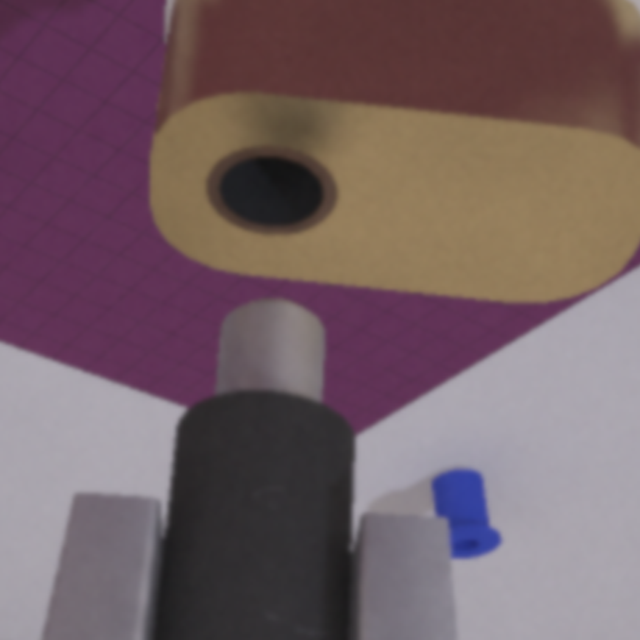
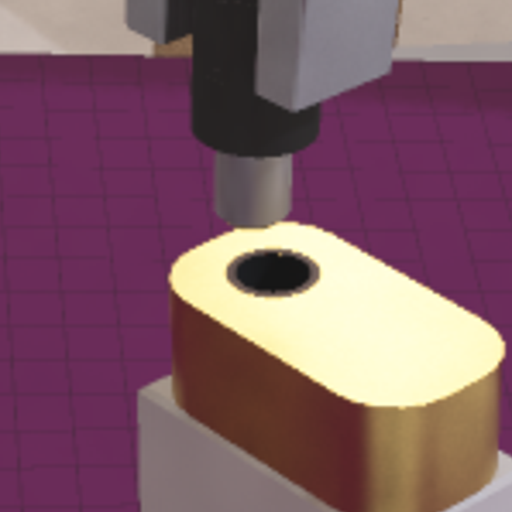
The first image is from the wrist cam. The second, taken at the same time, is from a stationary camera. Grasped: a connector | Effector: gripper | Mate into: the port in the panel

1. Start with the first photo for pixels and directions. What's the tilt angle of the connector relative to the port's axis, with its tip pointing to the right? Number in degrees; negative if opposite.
-1
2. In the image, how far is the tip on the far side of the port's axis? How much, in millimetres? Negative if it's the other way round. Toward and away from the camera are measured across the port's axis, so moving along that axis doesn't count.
5
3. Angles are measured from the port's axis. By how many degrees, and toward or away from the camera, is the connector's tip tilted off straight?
2 degrees, away from the camera.
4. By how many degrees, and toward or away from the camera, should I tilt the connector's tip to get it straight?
2 degrees, toward the camera.
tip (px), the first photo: [273, 321]
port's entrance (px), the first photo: [271, 192]
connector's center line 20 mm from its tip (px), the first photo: [261, 495]
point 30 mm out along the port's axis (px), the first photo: [248, 454]
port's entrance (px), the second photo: [273, 272]
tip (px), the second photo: [251, 217]
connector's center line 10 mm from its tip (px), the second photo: [254, 153]
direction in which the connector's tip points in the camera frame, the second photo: [-0.06, 0.87, 0.49]
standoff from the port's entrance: 12 mm
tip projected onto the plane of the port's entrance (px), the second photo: [251, 290]
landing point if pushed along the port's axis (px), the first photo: [281, 227]
